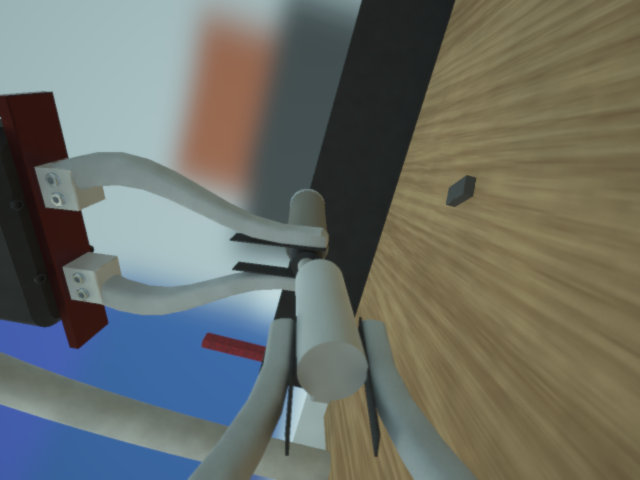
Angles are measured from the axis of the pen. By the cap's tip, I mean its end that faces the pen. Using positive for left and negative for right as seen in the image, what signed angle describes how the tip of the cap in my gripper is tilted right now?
2°
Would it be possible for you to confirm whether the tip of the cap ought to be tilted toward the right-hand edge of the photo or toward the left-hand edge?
It ought to be tilted toward the right-hand edge.
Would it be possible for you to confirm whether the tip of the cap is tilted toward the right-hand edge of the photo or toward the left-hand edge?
It is tilted toward the left-hand edge.
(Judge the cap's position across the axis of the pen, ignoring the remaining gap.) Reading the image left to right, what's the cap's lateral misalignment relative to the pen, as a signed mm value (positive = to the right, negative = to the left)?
+4.6 mm
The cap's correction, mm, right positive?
-4.6 mm
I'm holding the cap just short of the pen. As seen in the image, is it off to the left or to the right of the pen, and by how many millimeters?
To the right, 4.6 mm
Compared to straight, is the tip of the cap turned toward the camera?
No
